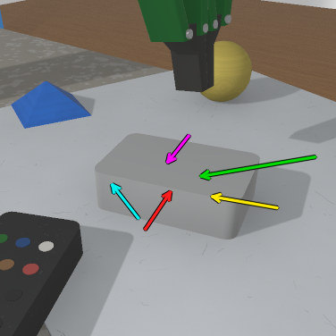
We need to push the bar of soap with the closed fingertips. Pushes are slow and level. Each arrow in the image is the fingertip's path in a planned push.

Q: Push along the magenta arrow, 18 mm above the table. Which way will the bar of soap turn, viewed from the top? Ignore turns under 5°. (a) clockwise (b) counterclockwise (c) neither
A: b
